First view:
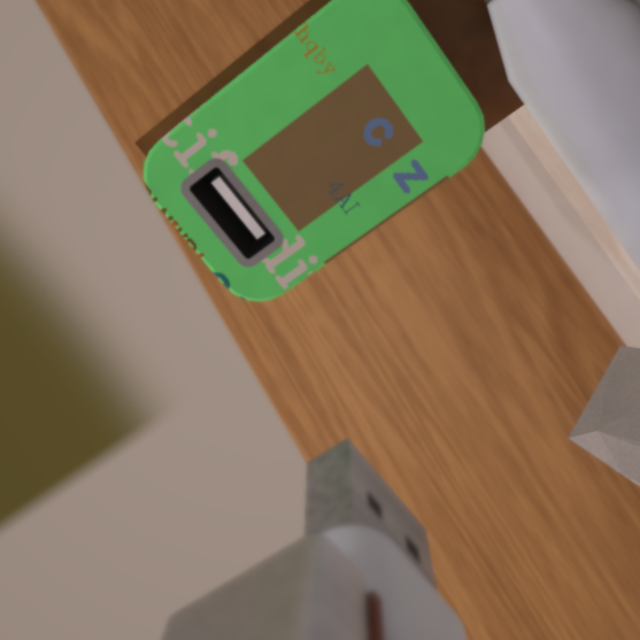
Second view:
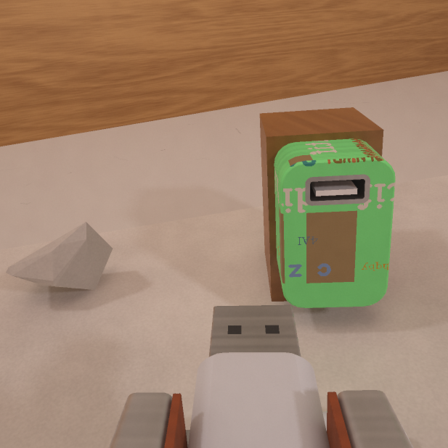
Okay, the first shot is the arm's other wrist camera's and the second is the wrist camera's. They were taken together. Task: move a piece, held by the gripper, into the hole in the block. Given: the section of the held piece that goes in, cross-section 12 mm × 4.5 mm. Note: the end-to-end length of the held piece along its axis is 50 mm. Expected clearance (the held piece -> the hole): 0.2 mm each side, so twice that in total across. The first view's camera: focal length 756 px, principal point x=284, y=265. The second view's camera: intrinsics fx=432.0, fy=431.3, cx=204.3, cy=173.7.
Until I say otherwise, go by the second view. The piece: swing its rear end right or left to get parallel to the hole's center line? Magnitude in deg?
1° right
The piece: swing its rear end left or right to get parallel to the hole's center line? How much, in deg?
1° right
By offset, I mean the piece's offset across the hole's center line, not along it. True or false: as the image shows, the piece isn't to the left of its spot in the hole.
False
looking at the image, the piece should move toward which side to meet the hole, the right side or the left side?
the right side
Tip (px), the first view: x=367, y=496
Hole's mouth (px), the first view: x=232, y=213
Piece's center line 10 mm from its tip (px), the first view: x=374, y=580
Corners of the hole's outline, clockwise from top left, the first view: x=187, y=188, x=216, y=165, x=276, y=239, x=247, y=260
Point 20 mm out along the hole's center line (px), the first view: x=209, y=265
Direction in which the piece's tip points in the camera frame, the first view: [0.05, -0.35, 0.94]
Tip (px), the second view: x=253, y=316
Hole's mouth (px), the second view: x=337, y=190
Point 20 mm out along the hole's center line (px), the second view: x=361, y=229
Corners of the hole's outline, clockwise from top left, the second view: x=310, y=181, x=365, y=178, x=364, y=198, x=310, y=201
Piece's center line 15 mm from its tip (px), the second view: x=256, y=396
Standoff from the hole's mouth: 39.2 mm
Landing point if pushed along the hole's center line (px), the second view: x=245, y=210
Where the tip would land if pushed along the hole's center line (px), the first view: x=354, y=317
